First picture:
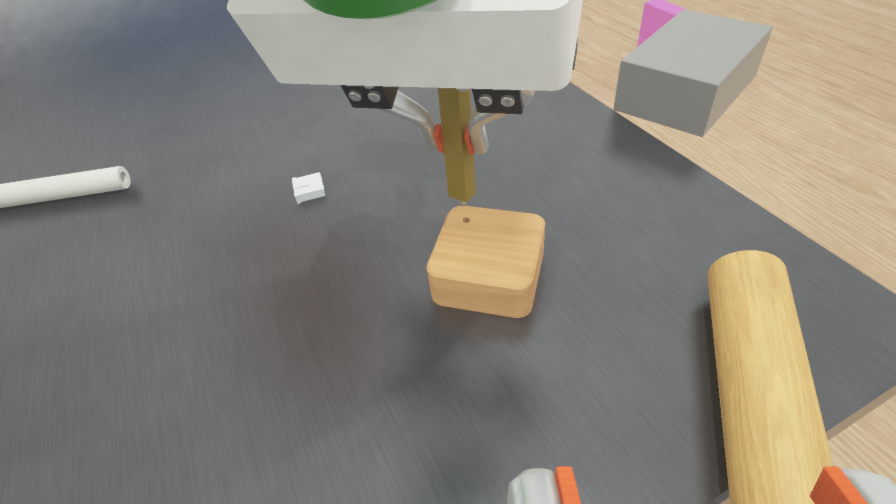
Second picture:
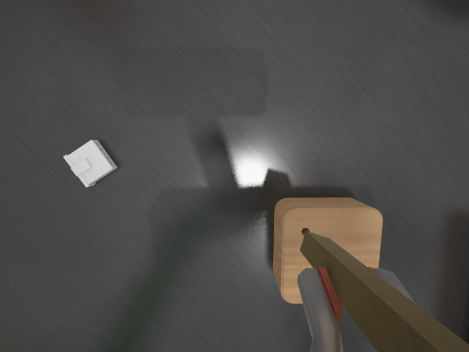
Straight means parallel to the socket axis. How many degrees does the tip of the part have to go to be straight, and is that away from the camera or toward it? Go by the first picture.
6°, away from the camera
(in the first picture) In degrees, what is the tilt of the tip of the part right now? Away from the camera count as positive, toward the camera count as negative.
-6°
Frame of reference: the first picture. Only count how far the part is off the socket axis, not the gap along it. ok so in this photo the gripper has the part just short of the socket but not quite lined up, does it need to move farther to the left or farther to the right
farther to the right
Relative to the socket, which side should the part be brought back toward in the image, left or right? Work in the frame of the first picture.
Right
